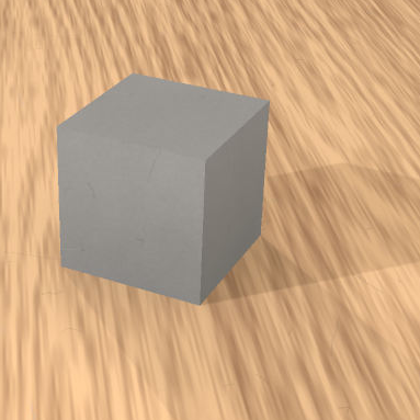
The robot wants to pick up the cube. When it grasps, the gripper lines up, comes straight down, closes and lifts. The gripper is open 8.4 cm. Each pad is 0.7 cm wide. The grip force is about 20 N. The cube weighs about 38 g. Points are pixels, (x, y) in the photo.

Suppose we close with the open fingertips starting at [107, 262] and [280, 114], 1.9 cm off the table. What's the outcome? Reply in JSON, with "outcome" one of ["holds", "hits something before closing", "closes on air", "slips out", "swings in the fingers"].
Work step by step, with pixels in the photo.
Way in: clear.
The fingers overlap it by 1.6 cm from their tips.
Width at the pads: 3.4 cm
Once gripped, the pads press on it head-on.
Weight: about 38 g
Center of mass: [164, 184], 0.9 cm horizontally from the middle of where it's gripped
The pads can hold that.
Answer: {"outcome": "holds"}
